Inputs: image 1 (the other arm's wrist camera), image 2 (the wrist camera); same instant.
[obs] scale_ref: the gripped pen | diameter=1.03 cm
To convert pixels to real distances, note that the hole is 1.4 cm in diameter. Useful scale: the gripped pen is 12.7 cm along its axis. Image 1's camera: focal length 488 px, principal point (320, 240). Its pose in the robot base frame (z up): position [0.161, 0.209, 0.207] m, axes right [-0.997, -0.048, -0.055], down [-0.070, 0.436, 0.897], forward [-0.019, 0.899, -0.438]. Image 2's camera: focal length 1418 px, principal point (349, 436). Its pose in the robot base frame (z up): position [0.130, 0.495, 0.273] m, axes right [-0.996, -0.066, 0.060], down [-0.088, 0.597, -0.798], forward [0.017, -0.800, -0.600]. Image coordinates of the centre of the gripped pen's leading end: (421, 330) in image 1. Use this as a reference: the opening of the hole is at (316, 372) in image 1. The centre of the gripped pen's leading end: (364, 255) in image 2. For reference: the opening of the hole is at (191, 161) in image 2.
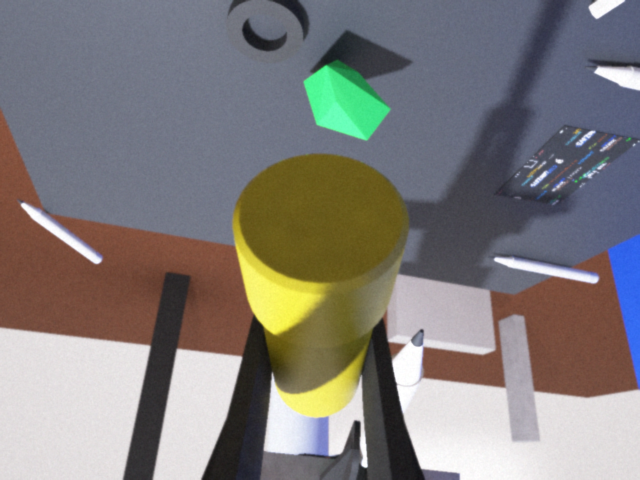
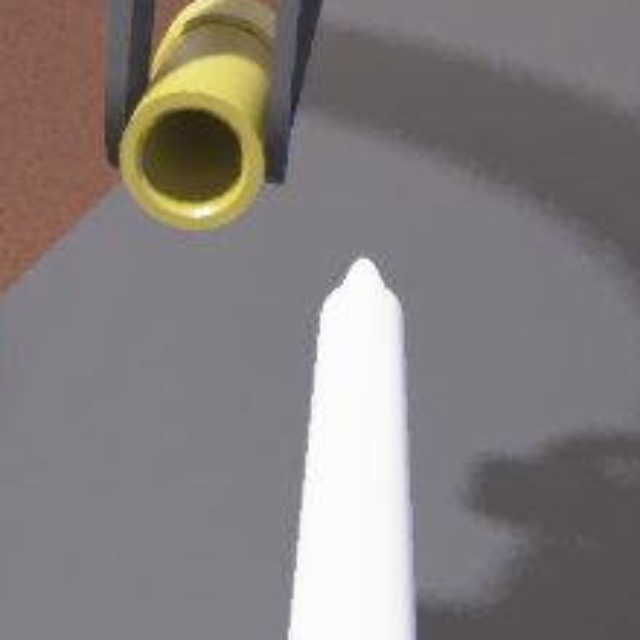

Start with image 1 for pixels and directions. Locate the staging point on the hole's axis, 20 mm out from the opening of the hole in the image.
(316, 399)
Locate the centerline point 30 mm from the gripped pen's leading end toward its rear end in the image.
(401, 376)
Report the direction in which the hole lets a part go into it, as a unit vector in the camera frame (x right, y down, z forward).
[0.01, -0.57, -0.82]
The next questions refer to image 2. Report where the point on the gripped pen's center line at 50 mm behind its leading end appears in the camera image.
(359, 409)
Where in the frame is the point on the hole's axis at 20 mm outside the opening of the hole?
(173, 210)
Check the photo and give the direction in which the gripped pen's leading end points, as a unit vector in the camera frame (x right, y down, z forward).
[0.02, -0.45, 0.89]
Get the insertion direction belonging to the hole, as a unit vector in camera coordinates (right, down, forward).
[0.01, -0.47, 0.88]
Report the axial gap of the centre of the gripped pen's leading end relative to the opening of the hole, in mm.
0.2 mm
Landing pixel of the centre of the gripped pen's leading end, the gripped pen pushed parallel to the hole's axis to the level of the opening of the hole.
(364, 254)
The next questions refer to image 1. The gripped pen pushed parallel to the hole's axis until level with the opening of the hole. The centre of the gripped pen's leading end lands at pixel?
(421, 330)
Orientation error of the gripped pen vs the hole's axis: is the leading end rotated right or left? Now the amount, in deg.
0°
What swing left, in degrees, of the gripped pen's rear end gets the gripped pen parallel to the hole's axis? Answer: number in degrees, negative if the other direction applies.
0
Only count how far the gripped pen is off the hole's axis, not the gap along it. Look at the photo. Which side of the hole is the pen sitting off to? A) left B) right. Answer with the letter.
B
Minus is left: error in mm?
20.7 mm
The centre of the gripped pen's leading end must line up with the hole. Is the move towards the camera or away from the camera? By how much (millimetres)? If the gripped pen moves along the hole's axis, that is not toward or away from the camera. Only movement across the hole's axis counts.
towards, 17.3 mm
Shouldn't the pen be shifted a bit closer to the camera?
Yes
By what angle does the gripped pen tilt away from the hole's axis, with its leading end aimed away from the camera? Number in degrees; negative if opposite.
1
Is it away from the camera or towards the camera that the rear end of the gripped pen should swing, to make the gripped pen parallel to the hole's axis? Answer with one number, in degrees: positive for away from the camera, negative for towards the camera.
1
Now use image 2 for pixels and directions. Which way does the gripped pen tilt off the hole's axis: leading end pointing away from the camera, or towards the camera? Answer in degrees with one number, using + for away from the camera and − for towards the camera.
1
